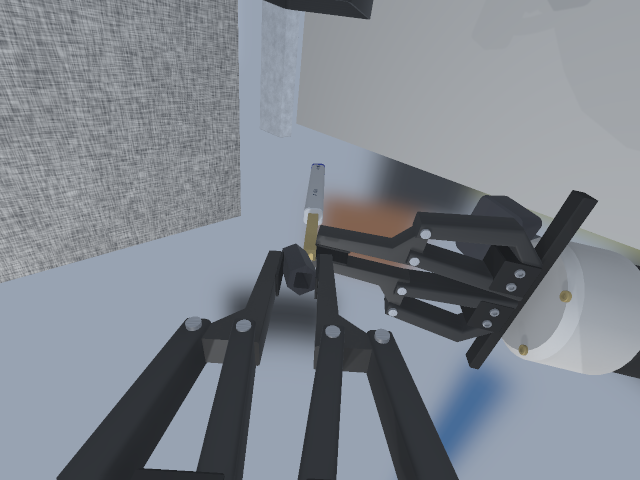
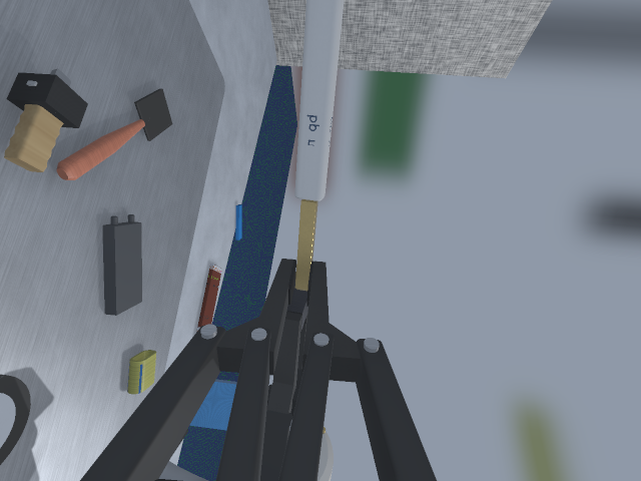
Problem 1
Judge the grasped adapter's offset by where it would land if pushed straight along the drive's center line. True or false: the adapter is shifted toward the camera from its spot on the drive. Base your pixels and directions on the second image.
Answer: False
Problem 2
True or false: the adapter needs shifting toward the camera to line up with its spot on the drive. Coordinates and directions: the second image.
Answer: True
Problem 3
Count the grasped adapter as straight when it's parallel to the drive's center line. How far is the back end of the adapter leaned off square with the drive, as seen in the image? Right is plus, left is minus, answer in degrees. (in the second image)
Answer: -14°
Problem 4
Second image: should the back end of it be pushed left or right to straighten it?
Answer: right
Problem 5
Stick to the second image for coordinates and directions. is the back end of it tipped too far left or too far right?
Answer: left
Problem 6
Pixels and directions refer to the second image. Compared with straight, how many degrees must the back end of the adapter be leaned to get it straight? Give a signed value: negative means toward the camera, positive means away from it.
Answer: +12°
